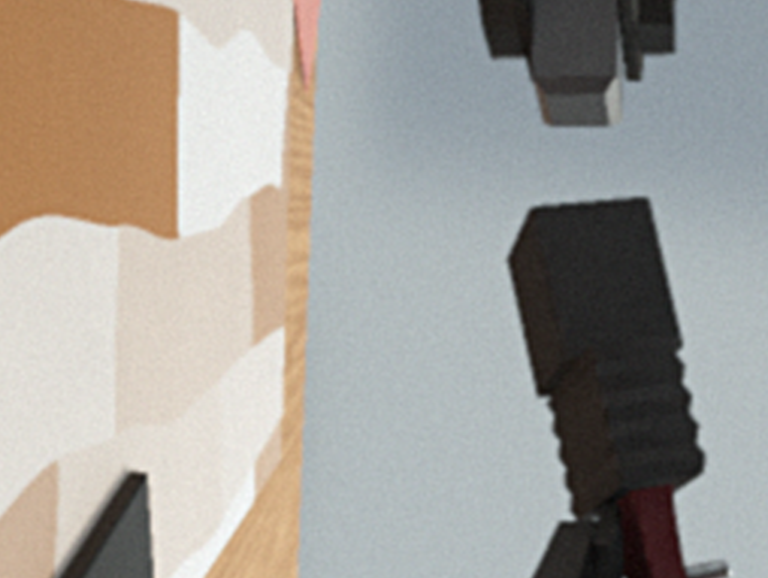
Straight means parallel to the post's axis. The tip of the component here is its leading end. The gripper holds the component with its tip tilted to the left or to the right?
The tip is tilted to the left.

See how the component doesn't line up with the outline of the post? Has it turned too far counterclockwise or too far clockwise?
clockwise

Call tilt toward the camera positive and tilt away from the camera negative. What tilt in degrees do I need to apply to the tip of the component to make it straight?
-3°
